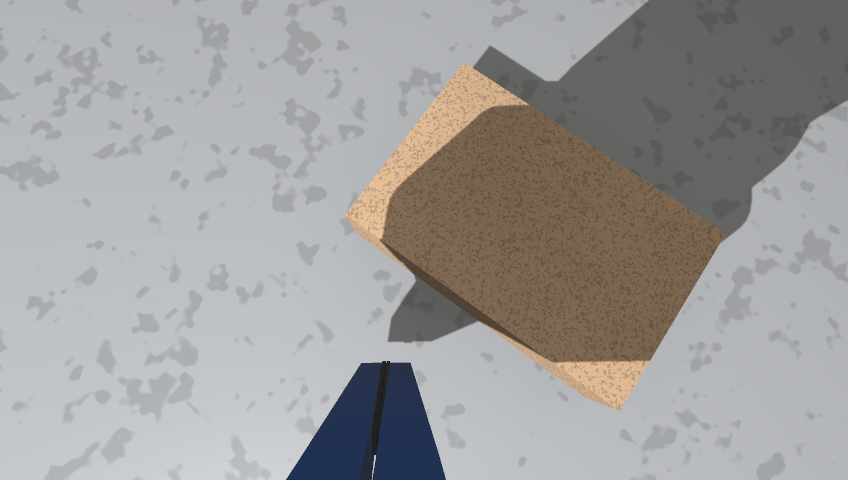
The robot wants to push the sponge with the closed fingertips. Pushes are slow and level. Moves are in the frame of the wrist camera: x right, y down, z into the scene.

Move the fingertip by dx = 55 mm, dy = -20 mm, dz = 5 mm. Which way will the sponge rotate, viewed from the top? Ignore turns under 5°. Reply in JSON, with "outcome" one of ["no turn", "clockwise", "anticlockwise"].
{"outcome": "anticlockwise"}

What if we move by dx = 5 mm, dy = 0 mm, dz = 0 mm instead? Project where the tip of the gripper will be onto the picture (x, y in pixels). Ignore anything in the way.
(400, 369)

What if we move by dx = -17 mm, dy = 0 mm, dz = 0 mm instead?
(335, 370)
